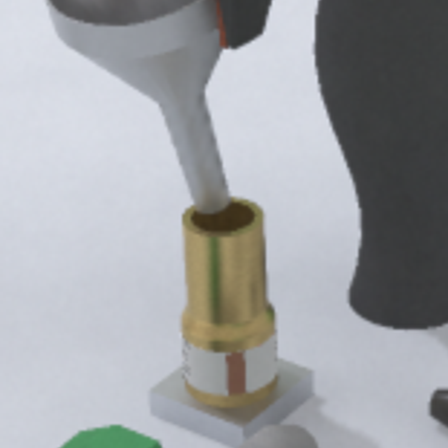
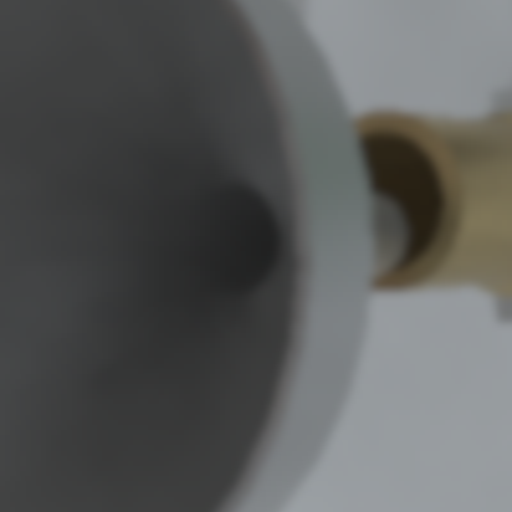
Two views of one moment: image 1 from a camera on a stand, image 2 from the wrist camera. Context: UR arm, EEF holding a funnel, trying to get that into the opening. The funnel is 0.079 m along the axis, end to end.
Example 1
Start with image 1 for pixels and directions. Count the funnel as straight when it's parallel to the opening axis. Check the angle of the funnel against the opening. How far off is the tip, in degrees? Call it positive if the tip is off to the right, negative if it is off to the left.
+11°
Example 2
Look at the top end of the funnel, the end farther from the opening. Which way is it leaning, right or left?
Left
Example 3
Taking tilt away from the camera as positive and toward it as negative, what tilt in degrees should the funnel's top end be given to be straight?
+10°
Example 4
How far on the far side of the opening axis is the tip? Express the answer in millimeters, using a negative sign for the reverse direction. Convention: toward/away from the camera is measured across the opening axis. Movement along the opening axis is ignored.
3.1
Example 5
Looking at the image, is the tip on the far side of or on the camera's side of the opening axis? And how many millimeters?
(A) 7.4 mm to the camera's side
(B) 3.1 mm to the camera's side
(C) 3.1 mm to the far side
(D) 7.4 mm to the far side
C
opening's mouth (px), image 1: [223, 216]
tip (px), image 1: [212, 201]
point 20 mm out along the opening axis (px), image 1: [219, 151]
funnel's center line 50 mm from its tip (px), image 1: [169, 55]
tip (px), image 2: [366, 234]
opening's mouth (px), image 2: [382, 201]
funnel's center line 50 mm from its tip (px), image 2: [161, 240]
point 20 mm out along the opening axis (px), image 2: [279, 199]
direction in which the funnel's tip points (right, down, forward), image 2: [0.50, 0.04, 0.86]
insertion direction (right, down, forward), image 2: [0.70, 0.04, 0.71]
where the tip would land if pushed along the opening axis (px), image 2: [381, 234]
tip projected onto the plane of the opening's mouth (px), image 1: [213, 211]
